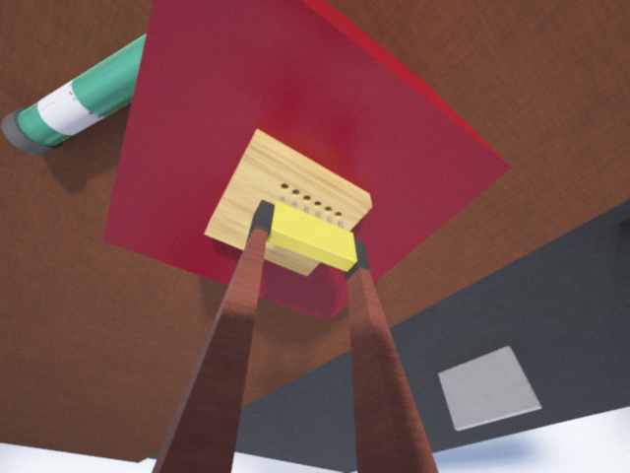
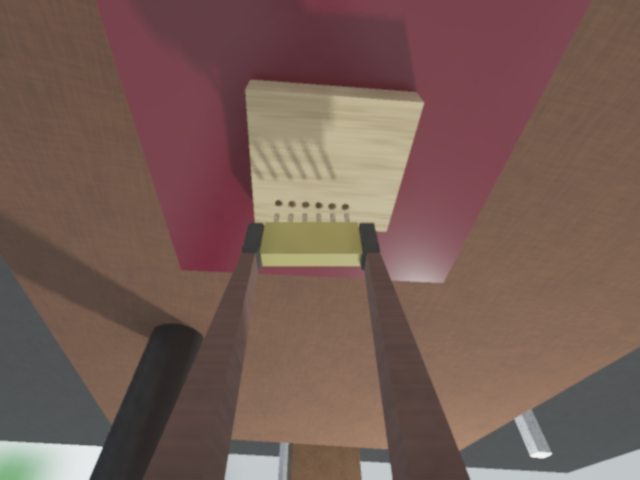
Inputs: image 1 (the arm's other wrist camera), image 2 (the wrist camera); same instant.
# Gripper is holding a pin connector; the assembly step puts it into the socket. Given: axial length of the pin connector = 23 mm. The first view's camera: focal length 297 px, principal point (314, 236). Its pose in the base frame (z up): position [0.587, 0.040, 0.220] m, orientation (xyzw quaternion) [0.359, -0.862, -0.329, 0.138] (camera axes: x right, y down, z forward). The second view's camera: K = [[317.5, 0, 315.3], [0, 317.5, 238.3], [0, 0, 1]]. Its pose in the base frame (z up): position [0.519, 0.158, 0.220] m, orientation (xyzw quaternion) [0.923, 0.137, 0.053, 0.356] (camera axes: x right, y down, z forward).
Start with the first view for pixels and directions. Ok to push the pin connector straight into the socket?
Not yet. Roll the pin connector 4° clockwise, as seen from its rear end. Then guide it straight in.
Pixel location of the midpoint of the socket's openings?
(312, 201)
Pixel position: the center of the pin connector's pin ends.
(312, 210)
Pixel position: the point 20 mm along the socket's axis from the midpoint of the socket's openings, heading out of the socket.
(312, 234)
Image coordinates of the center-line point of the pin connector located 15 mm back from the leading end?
(312, 236)
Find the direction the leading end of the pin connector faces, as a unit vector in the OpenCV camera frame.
[0.00, -0.66, 0.75]
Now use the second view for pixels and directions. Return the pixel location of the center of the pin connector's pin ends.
(311, 215)
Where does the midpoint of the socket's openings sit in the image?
(311, 205)
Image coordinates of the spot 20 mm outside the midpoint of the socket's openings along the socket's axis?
(311, 240)
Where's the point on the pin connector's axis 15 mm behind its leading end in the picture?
(311, 243)
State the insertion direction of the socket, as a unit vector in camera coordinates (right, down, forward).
[0.00, -0.67, 0.74]
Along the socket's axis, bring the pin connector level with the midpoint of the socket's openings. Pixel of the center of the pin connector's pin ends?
(311, 205)
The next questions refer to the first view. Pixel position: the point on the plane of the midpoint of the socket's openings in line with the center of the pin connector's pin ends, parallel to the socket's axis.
(312, 201)
